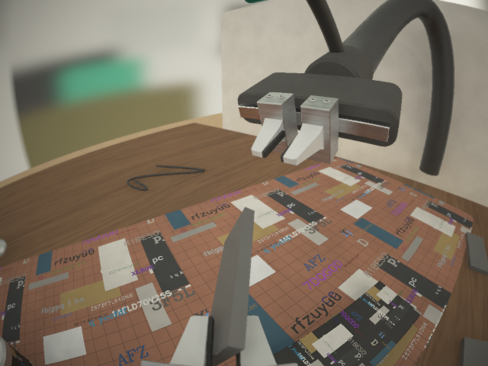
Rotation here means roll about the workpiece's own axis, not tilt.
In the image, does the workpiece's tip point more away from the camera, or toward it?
away
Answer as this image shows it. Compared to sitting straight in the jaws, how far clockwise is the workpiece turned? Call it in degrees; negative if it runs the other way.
26
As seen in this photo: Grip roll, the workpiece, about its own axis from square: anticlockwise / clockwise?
clockwise
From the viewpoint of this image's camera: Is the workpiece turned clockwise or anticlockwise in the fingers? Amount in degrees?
26 degrees clockwise
